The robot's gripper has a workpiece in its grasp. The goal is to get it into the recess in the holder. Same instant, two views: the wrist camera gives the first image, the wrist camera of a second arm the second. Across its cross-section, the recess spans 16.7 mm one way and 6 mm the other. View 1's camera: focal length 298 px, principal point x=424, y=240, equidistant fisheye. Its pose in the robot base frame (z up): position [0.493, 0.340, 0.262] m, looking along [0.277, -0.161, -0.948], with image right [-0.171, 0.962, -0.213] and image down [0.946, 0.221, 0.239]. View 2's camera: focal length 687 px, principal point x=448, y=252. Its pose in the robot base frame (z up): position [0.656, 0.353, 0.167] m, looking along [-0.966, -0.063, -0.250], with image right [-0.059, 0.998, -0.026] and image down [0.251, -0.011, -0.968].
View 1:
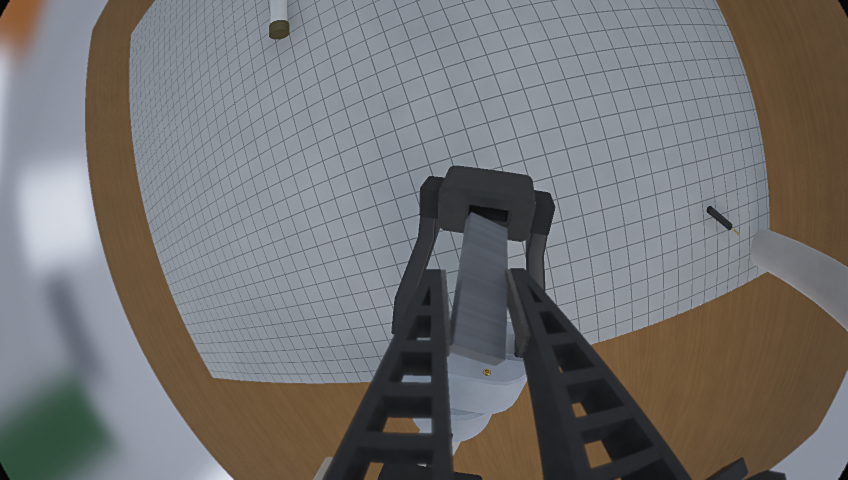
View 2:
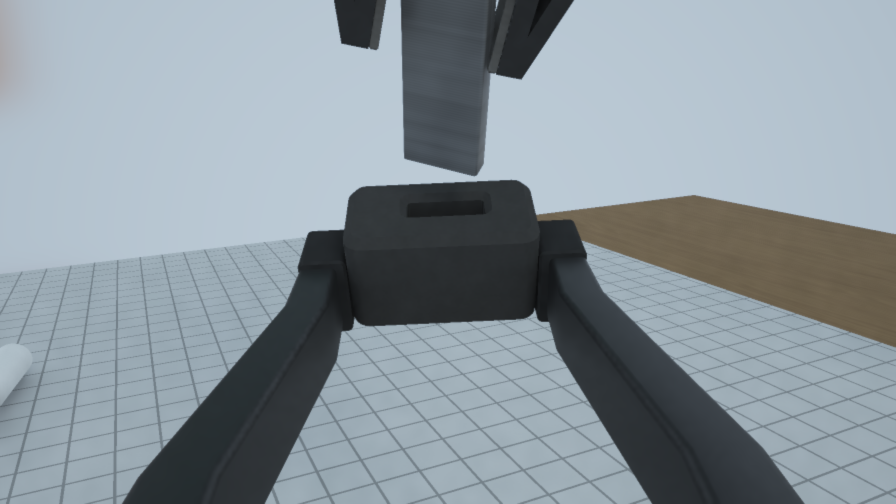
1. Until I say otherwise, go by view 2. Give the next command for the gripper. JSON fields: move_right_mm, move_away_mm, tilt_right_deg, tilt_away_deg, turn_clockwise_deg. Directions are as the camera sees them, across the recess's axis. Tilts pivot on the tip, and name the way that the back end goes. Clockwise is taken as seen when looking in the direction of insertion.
{"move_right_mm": 0.0, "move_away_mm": -1.8, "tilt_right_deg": -3, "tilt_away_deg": 5, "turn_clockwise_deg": -23}
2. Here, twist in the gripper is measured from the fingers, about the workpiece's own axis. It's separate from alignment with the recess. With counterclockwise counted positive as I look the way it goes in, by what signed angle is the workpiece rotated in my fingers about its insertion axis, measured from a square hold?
-21.4°
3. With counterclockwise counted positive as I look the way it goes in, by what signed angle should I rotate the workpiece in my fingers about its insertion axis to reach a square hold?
21.4°
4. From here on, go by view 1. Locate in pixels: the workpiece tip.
x=486, y=225
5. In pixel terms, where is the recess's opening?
x=487, y=215
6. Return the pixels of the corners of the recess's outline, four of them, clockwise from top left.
x=468, y=206, x=509, y=212, x=506, y=224, x=467, y=218
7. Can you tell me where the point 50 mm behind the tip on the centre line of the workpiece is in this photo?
x=476, y=344
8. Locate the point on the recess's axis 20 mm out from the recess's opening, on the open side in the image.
x=483, y=245
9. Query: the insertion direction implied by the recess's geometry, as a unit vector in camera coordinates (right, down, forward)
[0.25, -0.61, 0.75]
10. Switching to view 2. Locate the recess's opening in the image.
x=445, y=203
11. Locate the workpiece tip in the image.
x=443, y=160
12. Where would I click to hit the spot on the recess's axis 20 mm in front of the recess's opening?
x=442, y=119
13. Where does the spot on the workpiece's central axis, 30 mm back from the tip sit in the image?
x=447, y=21
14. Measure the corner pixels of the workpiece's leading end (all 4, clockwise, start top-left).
x=412, y=145, x=484, y=162, x=476, y=177, x=402, y=158
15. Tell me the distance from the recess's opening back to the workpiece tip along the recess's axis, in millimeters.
9.6 mm
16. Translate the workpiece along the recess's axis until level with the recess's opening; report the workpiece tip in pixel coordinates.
x=445, y=199
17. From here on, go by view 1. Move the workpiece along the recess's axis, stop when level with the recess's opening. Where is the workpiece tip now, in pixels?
x=488, y=211
